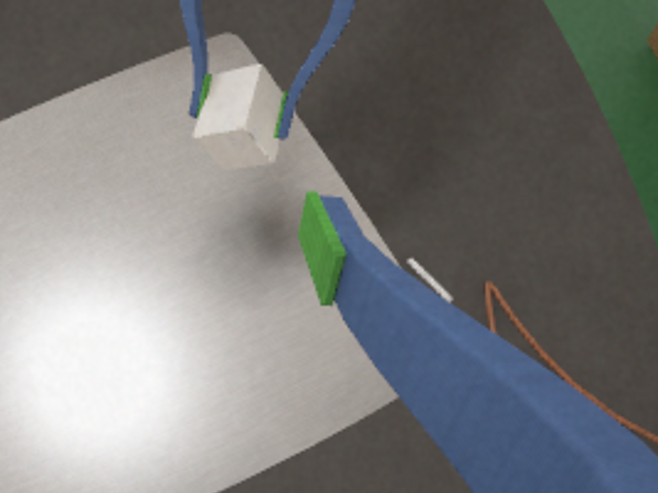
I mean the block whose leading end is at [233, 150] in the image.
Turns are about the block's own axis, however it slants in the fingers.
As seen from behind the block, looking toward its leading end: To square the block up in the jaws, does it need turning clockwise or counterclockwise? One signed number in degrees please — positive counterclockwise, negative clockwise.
31
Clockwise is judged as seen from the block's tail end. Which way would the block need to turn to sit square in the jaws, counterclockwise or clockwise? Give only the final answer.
counterclockwise
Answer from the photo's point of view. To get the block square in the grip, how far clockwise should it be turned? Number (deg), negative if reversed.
31
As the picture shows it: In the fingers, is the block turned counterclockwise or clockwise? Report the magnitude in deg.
counterclockwise, 31 deg
